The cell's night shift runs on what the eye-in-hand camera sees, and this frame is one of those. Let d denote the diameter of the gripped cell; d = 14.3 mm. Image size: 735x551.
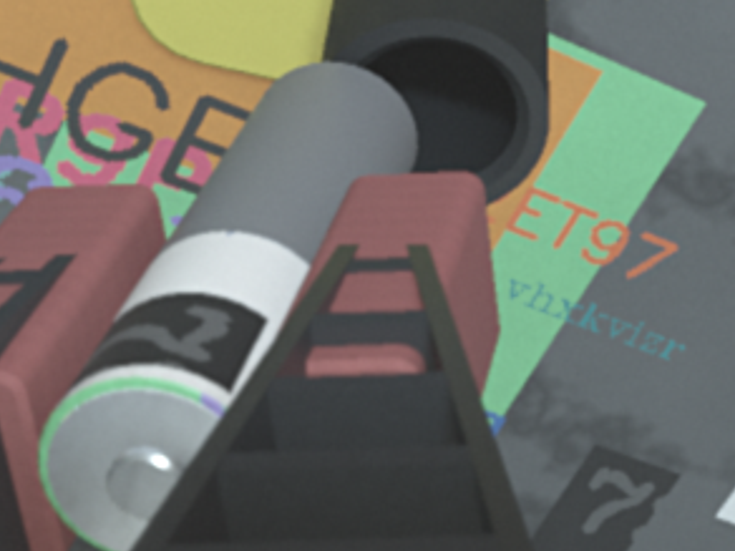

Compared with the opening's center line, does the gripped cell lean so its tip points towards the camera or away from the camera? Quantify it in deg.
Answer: away, 6 deg
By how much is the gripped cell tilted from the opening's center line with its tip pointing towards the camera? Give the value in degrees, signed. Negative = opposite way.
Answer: -6
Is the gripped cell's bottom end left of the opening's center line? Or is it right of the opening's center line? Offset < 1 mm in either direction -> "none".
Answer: left
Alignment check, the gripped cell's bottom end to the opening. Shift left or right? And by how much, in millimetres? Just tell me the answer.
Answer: right, 8.0 mm
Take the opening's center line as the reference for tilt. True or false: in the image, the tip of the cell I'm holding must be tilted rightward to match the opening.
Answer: False
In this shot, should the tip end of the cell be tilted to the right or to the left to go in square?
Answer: It should be tilted to the left.
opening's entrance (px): (432, 120)
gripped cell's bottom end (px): (336, 135)
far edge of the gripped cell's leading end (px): (327, 205)
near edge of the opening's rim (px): (442, 48)
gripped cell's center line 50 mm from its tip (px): (151, 477)
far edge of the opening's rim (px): (422, 189)
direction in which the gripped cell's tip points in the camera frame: [0.00, -0.40, 0.92]
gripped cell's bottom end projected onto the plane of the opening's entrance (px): (337, 127)
